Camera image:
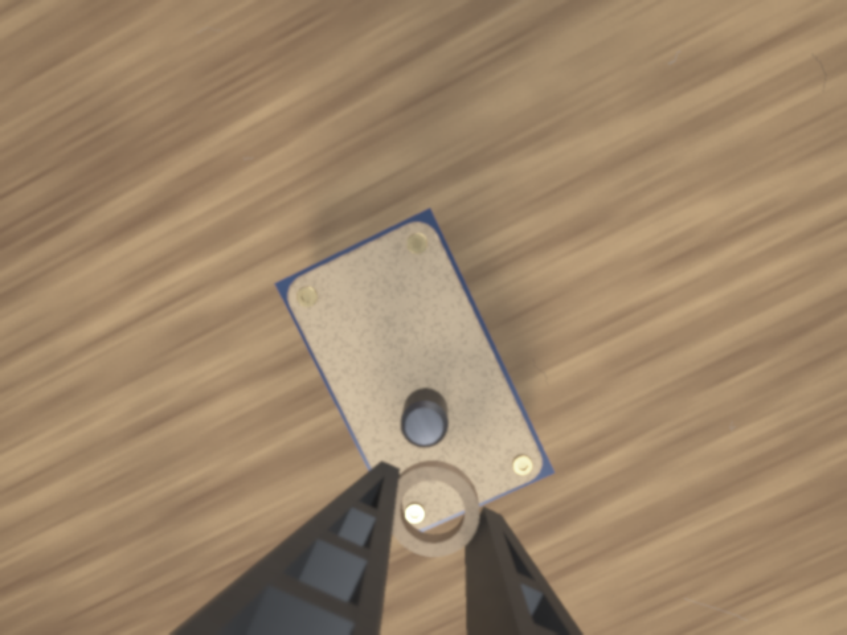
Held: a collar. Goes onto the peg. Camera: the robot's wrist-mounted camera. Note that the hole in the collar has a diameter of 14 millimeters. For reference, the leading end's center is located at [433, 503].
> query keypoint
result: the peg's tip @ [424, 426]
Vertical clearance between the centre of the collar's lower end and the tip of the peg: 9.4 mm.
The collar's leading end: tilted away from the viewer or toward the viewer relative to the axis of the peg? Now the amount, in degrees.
away, 1°
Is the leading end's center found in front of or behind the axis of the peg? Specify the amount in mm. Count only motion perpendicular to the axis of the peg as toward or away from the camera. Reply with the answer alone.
behind, 14.8 mm
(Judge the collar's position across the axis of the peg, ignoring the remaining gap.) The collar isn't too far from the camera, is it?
Yes, it is.
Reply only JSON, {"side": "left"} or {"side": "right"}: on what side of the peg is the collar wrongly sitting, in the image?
{"side": "right"}
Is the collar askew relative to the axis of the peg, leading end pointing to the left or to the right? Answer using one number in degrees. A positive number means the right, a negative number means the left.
+4
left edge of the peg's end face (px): [405, 425]
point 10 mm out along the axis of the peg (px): [422, 439]
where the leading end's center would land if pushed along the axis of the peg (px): [434, 487]
